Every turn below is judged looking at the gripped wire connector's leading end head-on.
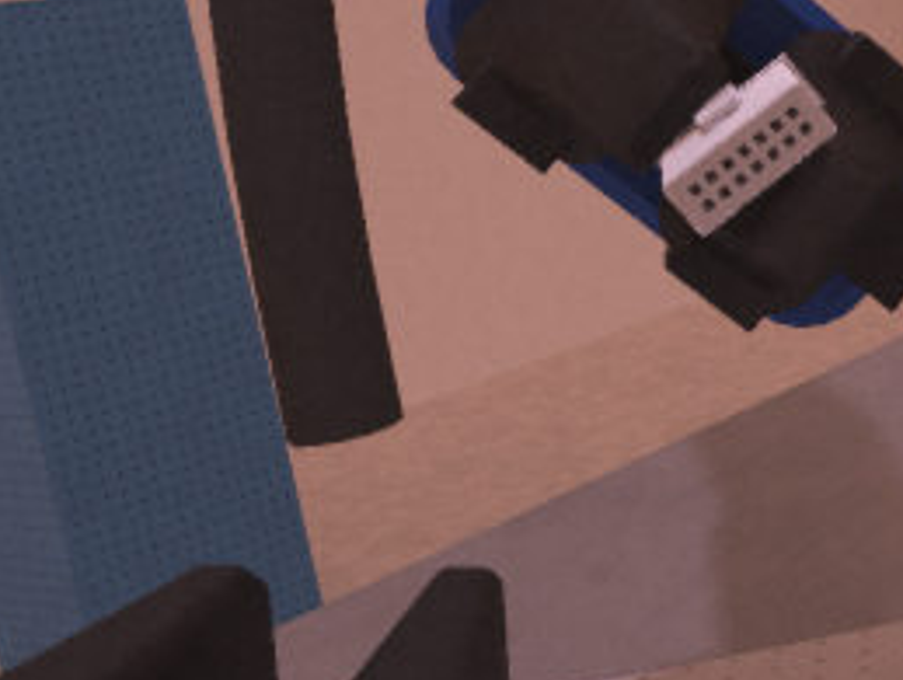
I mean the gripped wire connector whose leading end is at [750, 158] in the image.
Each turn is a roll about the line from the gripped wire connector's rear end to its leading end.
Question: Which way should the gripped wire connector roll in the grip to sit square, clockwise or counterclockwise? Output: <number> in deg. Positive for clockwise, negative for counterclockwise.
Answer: -11.2
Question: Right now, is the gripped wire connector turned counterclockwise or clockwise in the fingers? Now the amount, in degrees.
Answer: 11.2° clockwise
